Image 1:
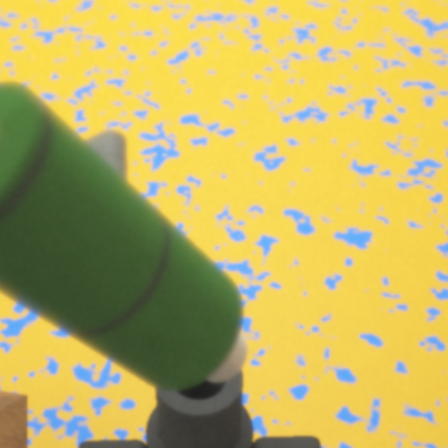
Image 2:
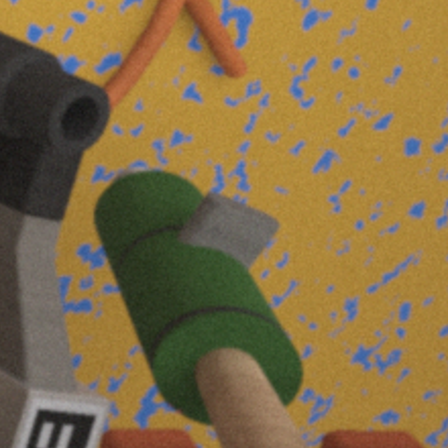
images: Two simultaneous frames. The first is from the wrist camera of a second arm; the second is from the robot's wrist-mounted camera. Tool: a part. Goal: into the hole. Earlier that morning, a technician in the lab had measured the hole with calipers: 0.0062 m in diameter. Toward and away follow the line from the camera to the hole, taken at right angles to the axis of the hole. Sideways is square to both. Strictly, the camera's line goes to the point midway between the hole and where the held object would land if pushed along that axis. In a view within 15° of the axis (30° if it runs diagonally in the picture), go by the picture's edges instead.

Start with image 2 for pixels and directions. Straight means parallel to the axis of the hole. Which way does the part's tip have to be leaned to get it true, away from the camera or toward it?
Toward

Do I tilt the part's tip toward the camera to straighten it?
Yes.

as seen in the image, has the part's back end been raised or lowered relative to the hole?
it's been lowered.

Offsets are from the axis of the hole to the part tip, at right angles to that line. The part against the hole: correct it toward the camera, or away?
toward the camera

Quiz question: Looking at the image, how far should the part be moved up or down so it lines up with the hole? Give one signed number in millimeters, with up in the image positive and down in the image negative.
+4 mm
